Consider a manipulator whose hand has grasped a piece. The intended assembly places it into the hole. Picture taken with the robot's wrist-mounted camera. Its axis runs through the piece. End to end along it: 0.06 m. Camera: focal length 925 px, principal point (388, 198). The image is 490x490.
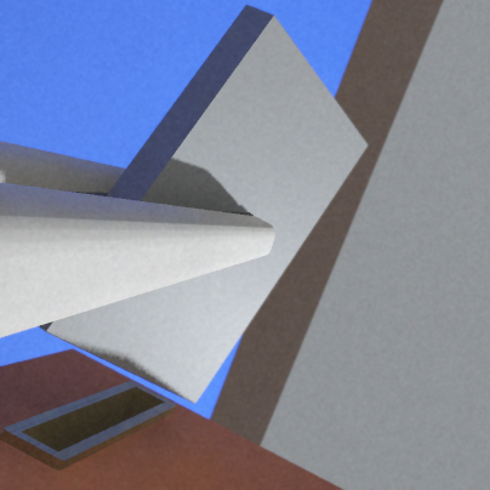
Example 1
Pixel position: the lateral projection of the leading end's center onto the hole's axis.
(128, 358)

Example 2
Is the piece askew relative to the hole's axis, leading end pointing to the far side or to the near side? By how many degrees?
Near side, 11 deg

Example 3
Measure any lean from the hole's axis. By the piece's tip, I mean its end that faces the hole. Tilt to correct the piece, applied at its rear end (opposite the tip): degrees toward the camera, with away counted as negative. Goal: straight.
11°

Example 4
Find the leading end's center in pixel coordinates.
(117, 363)

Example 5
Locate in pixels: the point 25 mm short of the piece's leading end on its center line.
(202, 241)

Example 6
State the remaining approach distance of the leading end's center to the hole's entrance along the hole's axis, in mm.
11.0 mm

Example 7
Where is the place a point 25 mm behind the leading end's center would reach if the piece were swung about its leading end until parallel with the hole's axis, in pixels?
(179, 230)

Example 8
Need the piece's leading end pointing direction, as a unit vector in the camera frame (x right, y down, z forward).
[-0.53, 0.82, -0.21]

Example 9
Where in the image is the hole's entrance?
(102, 414)

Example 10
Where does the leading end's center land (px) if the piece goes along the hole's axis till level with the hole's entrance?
(89, 422)

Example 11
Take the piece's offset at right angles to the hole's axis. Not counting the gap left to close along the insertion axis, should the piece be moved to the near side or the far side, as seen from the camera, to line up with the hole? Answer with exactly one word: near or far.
far

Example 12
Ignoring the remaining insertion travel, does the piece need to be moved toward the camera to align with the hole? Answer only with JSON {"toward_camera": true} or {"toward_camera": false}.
{"toward_camera": false}

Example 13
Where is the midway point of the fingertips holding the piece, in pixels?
(231, 218)

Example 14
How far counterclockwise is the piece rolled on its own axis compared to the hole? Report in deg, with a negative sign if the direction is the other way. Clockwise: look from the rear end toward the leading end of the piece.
-22

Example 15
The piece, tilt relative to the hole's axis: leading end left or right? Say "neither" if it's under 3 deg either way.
Left

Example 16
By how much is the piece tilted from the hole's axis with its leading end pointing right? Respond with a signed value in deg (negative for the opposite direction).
-10

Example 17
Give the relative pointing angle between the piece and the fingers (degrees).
117 deg

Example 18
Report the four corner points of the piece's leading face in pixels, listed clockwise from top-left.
(20, 313), (172, 387), (195, 404), (45, 332)
